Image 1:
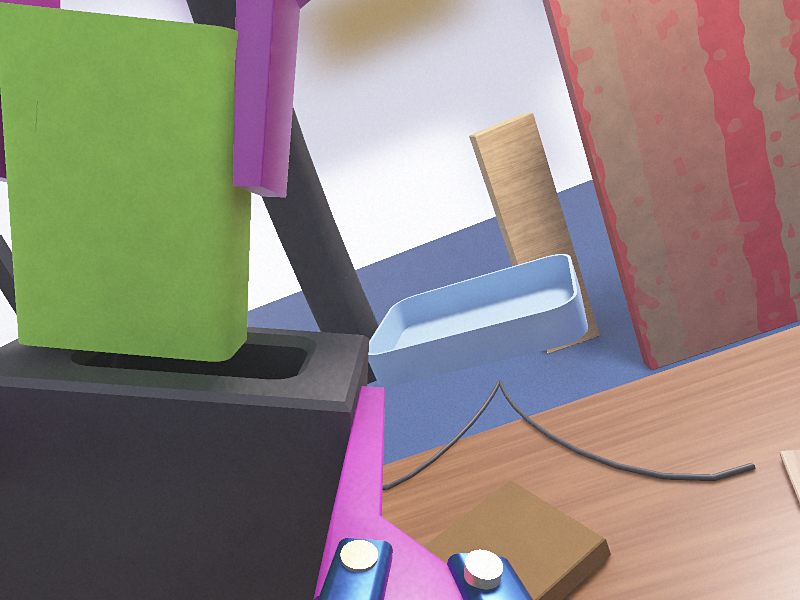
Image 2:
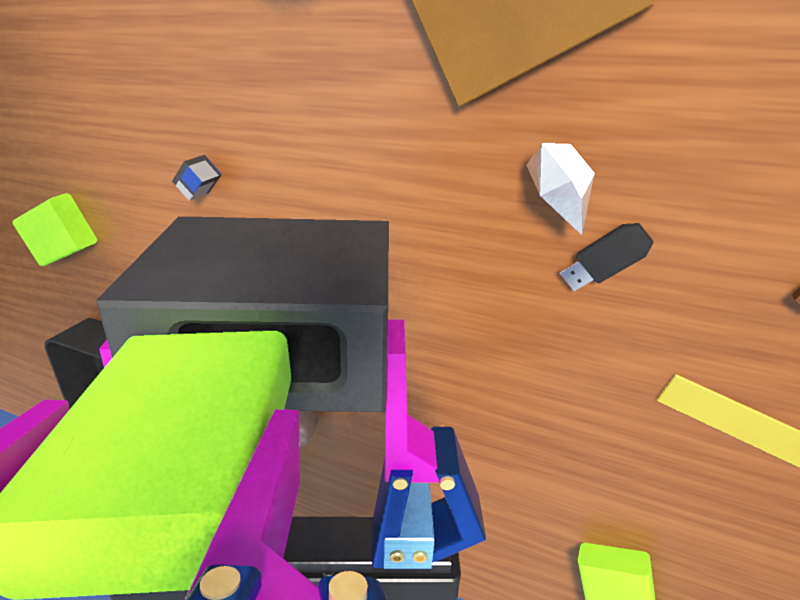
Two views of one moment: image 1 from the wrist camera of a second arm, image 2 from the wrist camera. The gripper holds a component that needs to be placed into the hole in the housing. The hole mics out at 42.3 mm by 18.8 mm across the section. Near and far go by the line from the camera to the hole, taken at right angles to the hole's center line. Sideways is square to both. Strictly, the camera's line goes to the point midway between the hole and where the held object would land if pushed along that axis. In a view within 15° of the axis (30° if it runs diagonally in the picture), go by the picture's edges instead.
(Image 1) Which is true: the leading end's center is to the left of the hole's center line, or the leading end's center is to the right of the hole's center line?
left
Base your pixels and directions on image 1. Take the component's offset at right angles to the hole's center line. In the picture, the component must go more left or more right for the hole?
More right
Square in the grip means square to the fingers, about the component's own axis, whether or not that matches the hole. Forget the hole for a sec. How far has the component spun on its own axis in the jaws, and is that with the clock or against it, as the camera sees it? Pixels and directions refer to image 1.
3.3 degrees against the clock
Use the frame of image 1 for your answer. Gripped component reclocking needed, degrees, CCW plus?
-3.3°
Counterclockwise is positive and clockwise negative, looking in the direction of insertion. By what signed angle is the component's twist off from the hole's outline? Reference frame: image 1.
+2.5°
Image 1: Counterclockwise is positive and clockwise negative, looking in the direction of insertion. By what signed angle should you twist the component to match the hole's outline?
-2.5°
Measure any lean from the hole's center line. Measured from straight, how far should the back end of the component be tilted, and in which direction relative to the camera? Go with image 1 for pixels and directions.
2.8°, toward the camera
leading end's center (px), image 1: (140, 339)
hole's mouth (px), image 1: (201, 349)
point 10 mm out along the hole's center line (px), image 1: (198, 303)
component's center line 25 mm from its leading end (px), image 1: (138, 218)
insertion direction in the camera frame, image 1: [-0.06, 0.95, 0.30]
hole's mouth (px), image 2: (259, 358)
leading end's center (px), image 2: (210, 362)
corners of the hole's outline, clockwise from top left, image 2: (172, 326), (338, 329), (340, 387), (184, 385)
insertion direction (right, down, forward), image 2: [-0.02, -0.49, 0.87]
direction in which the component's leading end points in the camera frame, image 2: [-0.05, -0.42, 0.90]
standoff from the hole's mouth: 1.4 mm
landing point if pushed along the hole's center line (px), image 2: (212, 359)
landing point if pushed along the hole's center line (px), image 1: (140, 346)
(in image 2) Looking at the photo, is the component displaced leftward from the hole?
Yes
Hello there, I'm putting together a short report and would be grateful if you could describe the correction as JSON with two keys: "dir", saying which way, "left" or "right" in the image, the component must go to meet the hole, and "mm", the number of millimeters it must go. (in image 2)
{"dir": "right", "mm": 11.1}
